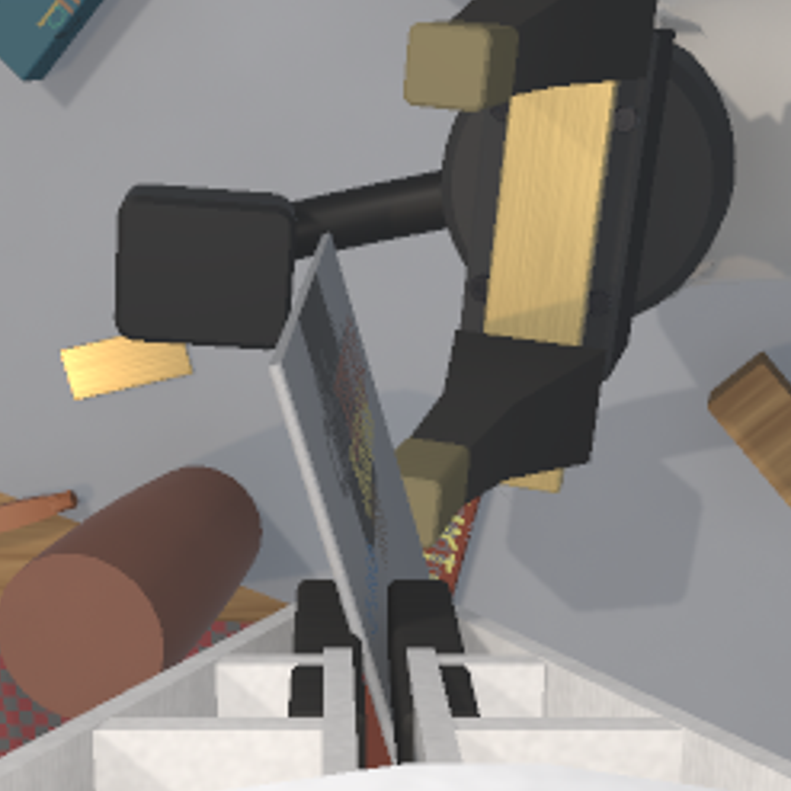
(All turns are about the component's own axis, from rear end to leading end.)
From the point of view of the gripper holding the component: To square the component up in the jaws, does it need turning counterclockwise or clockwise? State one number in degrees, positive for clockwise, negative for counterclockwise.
17
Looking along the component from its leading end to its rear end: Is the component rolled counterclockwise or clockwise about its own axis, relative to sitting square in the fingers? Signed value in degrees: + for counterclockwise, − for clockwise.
-17
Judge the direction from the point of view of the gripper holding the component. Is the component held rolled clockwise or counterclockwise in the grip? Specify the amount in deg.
counterclockwise, 17°
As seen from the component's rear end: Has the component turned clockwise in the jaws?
no
